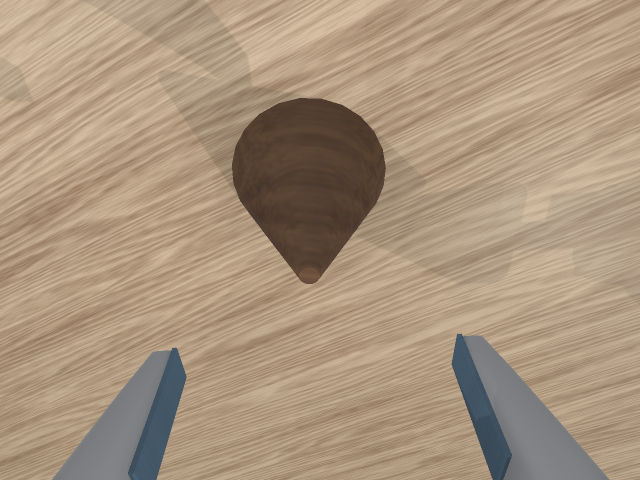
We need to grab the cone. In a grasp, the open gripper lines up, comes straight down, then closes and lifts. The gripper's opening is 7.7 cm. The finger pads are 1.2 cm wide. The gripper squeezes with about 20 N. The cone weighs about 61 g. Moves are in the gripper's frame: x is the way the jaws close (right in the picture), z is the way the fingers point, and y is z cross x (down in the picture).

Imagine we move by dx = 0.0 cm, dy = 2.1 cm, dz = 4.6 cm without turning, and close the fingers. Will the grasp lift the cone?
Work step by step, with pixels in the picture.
Open fingertips: [224, 307] and [414, 298]
Their height above the table: 4.8 cm
Way in: clear.
Between the pads: nothing. They close 1.4 cm to the side of it.
Answer: No.

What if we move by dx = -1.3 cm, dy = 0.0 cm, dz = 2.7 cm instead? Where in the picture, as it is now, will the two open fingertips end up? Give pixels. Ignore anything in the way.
[164, 301] and [393, 289]

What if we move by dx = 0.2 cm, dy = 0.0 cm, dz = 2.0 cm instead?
[203, 313] and [441, 301]

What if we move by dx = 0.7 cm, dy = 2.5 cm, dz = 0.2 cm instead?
[222, 409] and [462, 397]

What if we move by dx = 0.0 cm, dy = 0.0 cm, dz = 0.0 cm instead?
[180, 362] and [452, 349]

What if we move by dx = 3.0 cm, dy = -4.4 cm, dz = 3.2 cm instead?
[279, 168] and [545, 154]

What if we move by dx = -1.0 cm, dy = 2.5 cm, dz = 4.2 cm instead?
[196, 322] and [390, 313]

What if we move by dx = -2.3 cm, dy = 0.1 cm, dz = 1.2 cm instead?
[119, 335] and [368, 323]
